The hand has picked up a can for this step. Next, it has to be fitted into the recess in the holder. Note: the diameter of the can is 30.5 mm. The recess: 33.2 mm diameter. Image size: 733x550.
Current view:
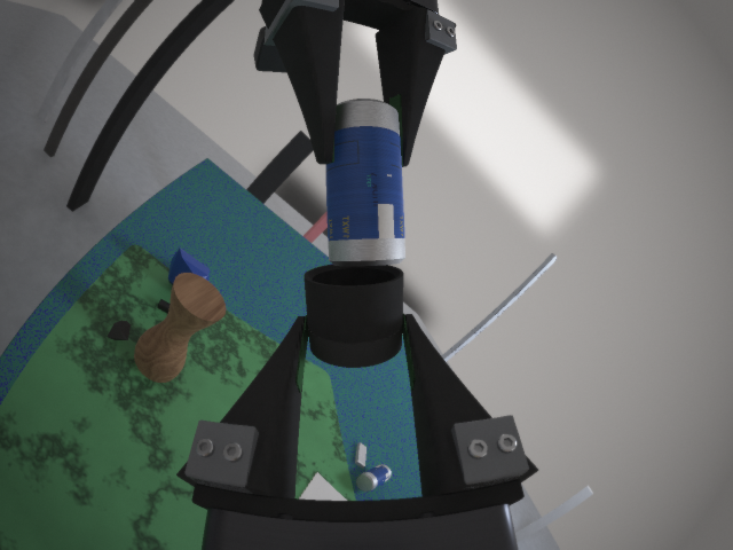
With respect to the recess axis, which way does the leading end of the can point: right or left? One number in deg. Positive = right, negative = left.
1
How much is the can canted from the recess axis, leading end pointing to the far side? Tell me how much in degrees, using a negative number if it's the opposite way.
-9
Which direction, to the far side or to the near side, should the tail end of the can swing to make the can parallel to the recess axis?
near side
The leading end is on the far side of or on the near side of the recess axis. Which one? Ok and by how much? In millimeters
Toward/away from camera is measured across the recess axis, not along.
1.3 mm to the far side
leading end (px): (367, 263)
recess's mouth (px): (353, 272)
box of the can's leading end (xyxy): [334, 261, 400, 266]
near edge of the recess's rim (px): (352, 284)
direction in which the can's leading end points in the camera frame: [0.04, 0.99, 0.10]
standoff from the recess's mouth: 3.3 mm
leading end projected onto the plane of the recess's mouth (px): (367, 271)
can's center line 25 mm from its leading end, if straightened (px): (366, 200)
